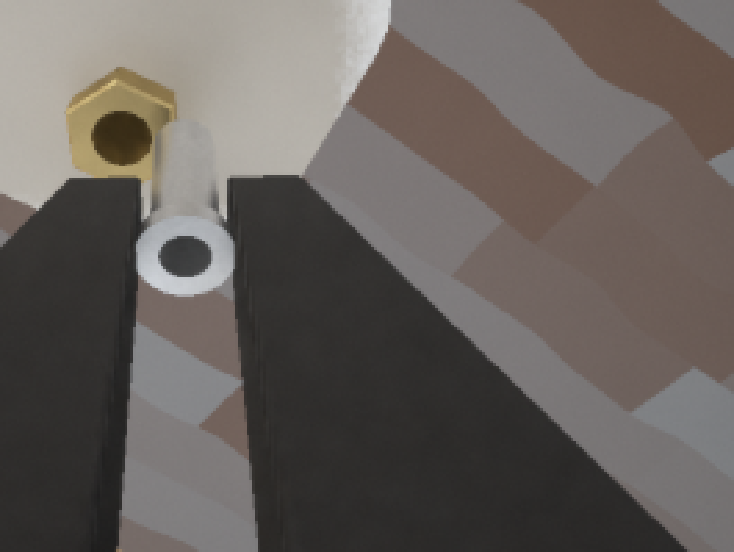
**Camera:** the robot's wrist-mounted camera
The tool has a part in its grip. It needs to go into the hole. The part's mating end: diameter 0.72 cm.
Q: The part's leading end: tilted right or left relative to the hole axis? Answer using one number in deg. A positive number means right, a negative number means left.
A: -4
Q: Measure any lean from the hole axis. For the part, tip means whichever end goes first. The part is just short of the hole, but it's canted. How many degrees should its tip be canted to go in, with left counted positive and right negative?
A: -4°
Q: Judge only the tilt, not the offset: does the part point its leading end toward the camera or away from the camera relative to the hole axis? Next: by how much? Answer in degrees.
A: 6° toward
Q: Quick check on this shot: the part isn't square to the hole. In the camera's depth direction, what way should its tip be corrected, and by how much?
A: Away from the camera, 6°
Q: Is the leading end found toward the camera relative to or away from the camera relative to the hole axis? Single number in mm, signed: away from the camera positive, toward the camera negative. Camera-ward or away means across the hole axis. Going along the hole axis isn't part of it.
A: -1.6
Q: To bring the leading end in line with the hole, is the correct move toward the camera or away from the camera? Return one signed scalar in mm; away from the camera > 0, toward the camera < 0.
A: 1.6
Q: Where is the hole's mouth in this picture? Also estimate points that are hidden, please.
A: (121, 138)
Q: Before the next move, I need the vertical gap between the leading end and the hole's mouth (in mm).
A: 2.0
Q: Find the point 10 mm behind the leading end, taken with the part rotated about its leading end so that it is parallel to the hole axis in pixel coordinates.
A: (180, 186)
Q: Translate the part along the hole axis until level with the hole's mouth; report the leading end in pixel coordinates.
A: (185, 138)
